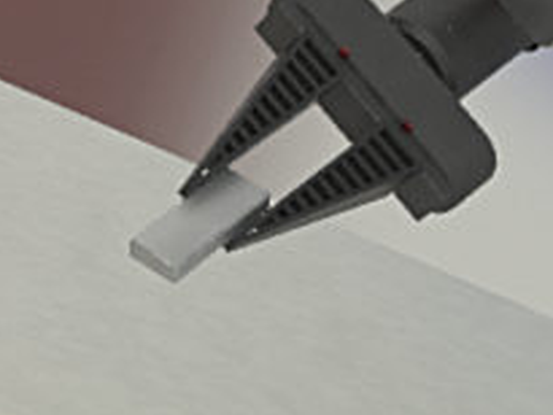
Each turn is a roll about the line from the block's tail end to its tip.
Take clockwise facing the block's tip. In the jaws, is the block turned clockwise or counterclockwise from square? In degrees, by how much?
counterclockwise, 28°
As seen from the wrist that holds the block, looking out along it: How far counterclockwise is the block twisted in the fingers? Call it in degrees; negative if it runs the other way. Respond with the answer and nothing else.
-28
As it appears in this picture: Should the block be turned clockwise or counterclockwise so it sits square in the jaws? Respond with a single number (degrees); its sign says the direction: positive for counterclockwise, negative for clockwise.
-28
